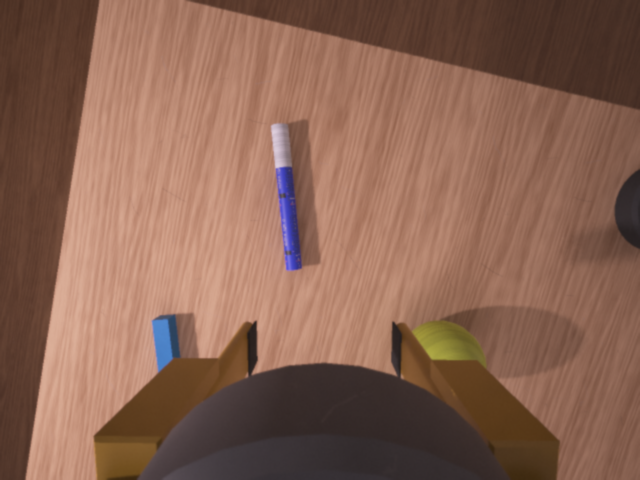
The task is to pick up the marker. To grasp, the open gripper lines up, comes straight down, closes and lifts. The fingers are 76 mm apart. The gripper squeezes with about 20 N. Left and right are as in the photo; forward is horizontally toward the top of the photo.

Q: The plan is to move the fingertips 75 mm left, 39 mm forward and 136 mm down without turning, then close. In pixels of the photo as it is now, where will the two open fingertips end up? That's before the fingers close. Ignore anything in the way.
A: (211, 245) and (287, 245)

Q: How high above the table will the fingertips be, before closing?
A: 7 mm

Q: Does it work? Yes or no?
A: No

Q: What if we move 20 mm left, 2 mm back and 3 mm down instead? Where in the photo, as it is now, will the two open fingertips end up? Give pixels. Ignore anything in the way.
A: (224, 341) and (355, 342)

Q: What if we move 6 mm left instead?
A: (247, 340) and (380, 341)
